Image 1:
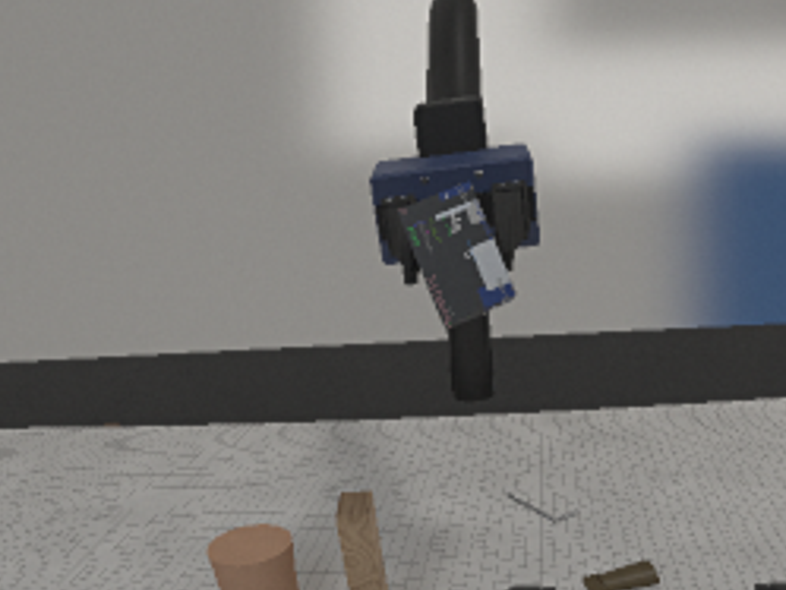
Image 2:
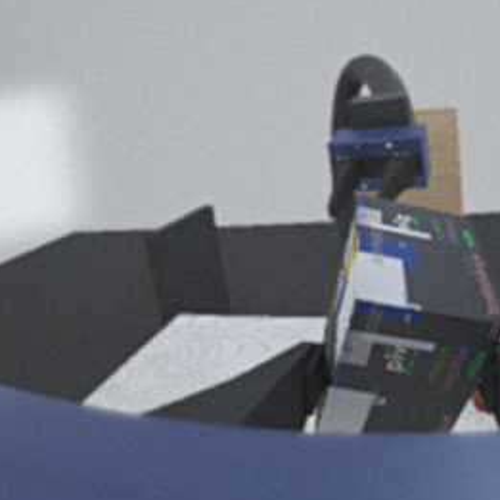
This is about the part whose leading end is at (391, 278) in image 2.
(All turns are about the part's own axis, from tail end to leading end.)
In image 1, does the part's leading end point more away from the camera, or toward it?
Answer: Toward
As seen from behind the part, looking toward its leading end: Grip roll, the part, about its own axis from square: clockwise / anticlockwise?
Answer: Clockwise
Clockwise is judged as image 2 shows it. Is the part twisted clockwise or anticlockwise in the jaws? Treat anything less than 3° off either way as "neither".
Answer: Clockwise
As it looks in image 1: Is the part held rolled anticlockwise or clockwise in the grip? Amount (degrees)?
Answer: Anticlockwise, 15°
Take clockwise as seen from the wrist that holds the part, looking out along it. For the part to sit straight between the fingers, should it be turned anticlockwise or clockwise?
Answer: Anticlockwise
